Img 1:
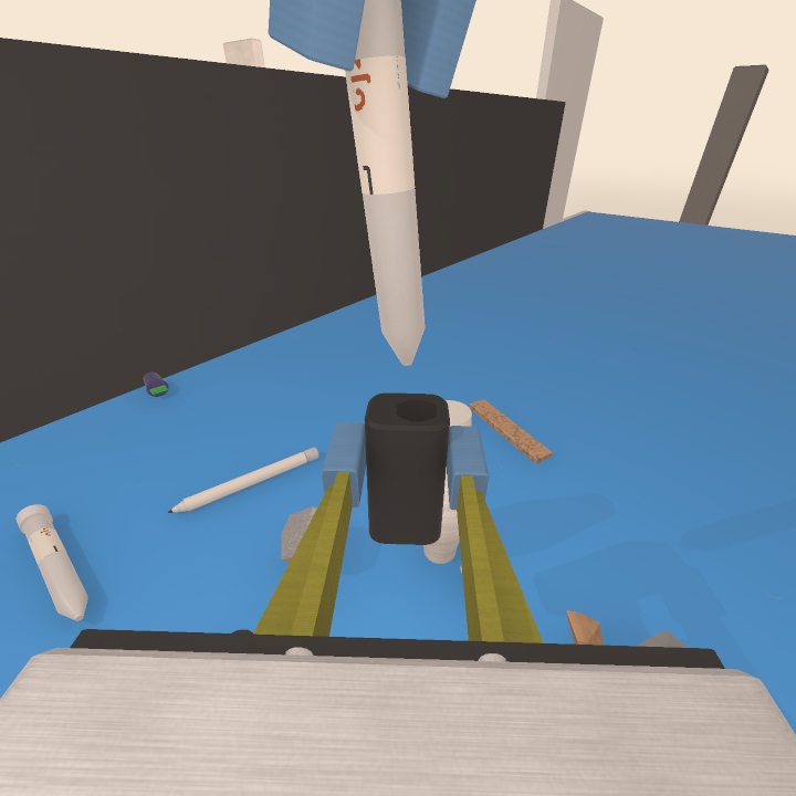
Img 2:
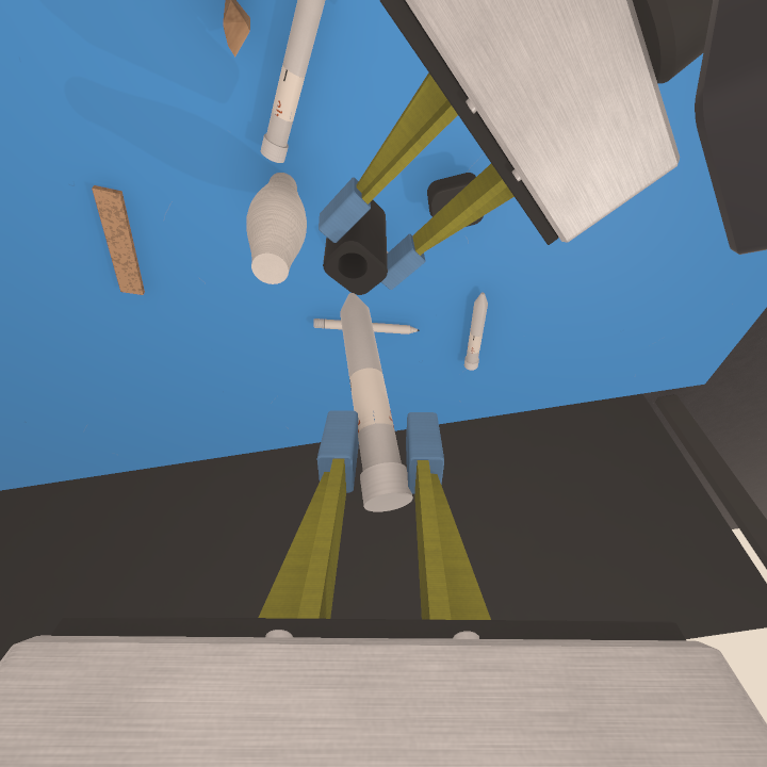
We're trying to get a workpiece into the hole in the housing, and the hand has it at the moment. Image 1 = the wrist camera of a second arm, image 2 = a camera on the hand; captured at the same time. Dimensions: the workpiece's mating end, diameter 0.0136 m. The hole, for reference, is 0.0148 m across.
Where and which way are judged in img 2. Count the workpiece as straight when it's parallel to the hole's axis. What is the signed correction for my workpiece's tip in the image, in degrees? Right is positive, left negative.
9°

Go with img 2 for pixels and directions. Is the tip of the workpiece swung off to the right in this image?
No.

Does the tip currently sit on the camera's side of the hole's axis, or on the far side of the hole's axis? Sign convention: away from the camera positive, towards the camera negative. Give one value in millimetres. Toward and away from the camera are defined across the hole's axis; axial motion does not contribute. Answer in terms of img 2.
5.3

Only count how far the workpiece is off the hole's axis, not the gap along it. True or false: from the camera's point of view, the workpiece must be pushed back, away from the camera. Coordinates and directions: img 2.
False
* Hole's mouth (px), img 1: (416, 410)
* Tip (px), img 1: (407, 363)
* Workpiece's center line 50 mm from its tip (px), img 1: (388, 193)
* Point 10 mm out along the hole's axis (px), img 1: (417, 383)
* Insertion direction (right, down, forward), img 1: [-0.02, 0.87, 0.49]
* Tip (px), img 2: (351, 295)
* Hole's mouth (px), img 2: (352, 266)
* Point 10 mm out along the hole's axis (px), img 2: (352, 279)
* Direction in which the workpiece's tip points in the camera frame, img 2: [-0.18, -0.80, 0.57]
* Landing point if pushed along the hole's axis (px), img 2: (352, 275)
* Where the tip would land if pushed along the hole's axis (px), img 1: (406, 404)
